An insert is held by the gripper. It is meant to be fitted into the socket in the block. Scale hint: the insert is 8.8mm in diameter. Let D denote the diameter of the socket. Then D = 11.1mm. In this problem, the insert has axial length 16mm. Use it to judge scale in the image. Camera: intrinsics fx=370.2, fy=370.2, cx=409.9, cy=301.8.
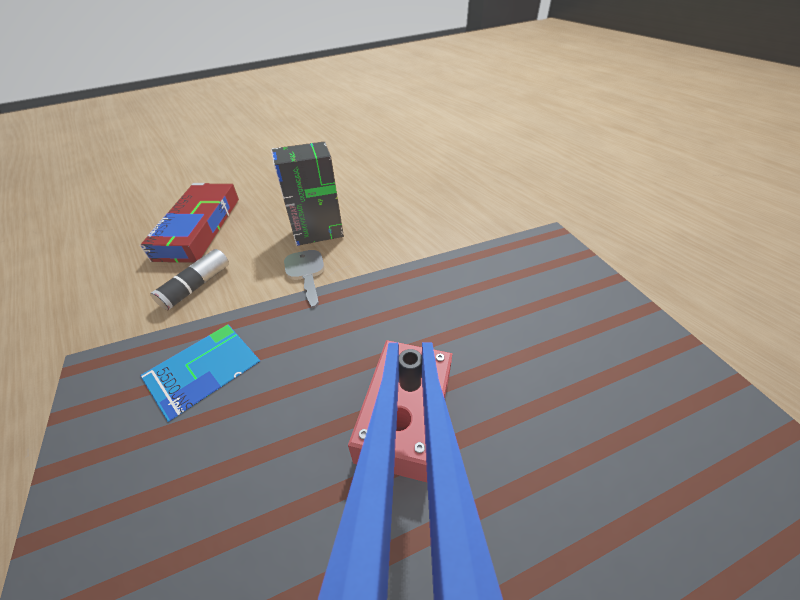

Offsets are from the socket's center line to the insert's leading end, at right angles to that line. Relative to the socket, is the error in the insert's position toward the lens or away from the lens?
Away from the lens
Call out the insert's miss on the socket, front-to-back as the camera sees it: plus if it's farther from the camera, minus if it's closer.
+1.8 mm
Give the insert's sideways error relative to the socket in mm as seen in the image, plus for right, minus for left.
+5.2 mm
